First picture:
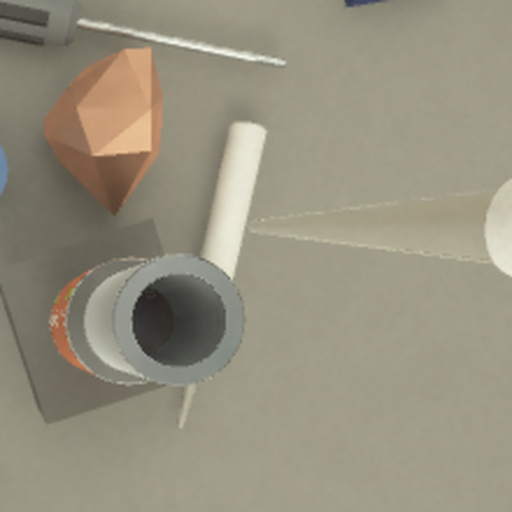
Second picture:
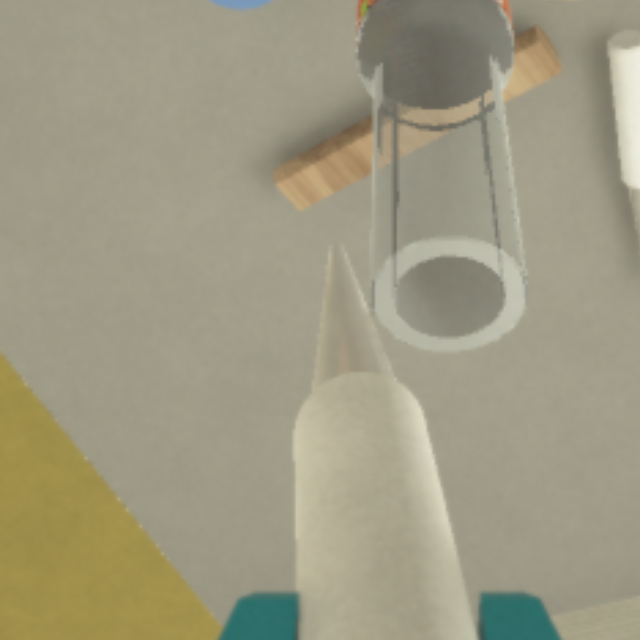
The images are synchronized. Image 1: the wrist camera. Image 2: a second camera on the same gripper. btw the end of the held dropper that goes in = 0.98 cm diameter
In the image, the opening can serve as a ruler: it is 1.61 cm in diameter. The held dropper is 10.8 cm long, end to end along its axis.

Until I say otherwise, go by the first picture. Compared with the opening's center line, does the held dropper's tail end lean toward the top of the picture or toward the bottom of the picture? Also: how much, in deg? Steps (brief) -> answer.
Tip at (252, 226)
30 mm back along its center line: (382, 226)
If it were straight, that would be at (305, 206)
The difference has a component of 18.2 px toward the bottom of the picture
At about 7.12 px/mm, that's 18.2 / 7.12 = 2.6 mm
Its tail end leans asin(2.6 / 30) = 5° that way, so its tip points toward the top of the picture
Answer: 5° down
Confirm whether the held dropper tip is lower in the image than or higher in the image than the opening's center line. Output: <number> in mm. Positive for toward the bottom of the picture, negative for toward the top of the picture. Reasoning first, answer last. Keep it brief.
Tip at (252, 226), opening at (179, 320)
Gap along the axis ≈ 2.5 mm
Pushed straight in, it lands at (248, 227)
Its miss has a component of 92.3 px toward the top of the picture
Scale that way ≈ 5.85 px/mm
Offset = 92.3 / 5.85 = 15.8 mm
Answer: -15.8
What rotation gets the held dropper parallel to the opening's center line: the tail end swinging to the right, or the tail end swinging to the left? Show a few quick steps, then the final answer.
Tip at (252, 226)
30 mm back along its center line: (382, 226)
If it were straight, that would be at (305, 206)
The difference has a component of 83.4 px to the right
At about 7.17 px/mm, that's 83.4 / 7.17 = 11.6 mm
Its tail end leans asin(11.6 / 30) = 23° that way, so its tip points to the left
Answer: left
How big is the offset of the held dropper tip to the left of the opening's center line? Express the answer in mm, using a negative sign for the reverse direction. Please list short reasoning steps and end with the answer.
Tip at (252, 226), opening at (179, 320)
Gap along the axis ≈ 2.5 mm
Pushed straight in, it lands at (248, 227)
Its miss has a component of 68.9 px to the right
Scale that way ≈ 5.88 px/mm
Offset = 68.9 / 5.88 = 11.7 mm
Answer: -11.7
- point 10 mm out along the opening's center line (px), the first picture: (189, 320)
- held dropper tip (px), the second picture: (336, 248)
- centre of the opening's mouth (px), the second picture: (449, 297)
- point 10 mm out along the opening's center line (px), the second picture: (452, 349)
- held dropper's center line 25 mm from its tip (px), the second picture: (345, 318)
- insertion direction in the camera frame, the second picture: [0.00, -0.56, 0.83]
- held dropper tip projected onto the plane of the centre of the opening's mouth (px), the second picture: (337, 236)
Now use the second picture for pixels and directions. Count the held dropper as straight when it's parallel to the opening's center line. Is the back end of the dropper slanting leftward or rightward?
It slants rightward.
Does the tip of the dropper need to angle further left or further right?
Further right
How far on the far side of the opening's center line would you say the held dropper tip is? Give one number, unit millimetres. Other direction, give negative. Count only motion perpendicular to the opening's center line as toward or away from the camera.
-11.8
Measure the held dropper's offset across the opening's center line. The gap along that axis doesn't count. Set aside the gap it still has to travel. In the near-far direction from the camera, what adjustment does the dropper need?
Move it farther from the camera.
